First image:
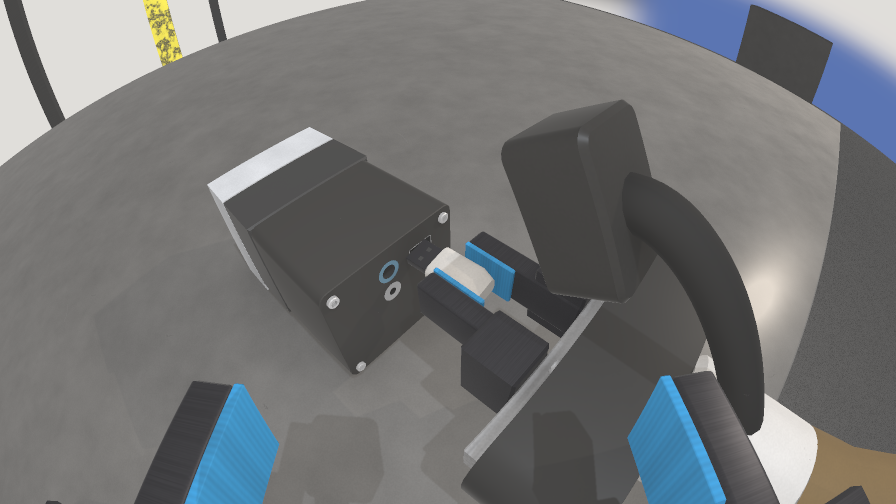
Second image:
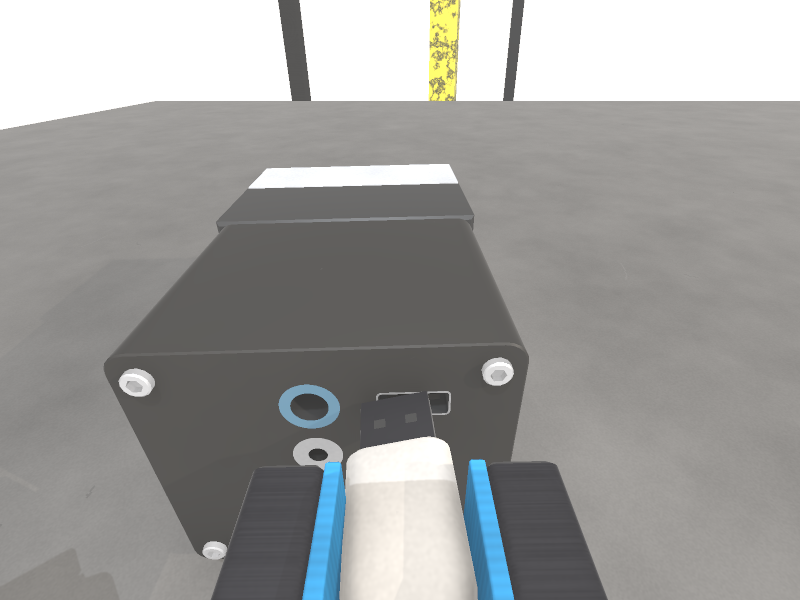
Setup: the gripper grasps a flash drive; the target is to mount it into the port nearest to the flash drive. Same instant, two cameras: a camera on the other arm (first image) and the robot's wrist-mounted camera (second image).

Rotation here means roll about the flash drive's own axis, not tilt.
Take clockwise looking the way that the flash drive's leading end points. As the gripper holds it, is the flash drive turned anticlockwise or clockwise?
Anticlockwise
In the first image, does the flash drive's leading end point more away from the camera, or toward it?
Away
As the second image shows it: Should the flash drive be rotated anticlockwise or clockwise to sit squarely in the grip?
Clockwise
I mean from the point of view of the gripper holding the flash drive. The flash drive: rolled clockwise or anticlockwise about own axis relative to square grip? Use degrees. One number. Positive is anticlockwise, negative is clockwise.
10
